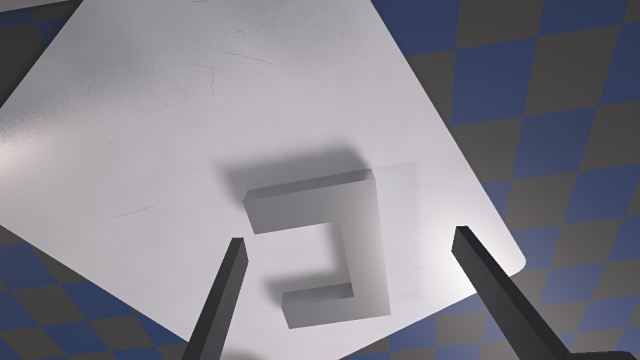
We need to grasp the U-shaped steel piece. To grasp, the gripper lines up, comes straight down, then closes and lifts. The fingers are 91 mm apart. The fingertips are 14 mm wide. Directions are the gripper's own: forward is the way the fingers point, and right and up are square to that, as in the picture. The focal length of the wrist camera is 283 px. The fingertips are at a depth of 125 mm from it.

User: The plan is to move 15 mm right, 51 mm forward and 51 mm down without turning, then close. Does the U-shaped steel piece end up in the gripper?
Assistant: Yes

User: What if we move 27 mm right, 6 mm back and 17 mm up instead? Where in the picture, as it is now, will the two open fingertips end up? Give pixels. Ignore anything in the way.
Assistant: (303, 222) and (534, 210)

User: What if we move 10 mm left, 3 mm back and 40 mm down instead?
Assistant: (239, 316) and (422, 307)

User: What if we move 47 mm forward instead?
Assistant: (263, 195) and (417, 187)

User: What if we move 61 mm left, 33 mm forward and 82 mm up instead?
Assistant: (87, 50) and (303, 37)

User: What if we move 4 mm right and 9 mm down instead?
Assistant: (258, 263) and (457, 252)

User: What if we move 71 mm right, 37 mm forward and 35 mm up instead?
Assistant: (390, 137) and (572, 126)

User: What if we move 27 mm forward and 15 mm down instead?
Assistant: (261, 237) and (427, 228)
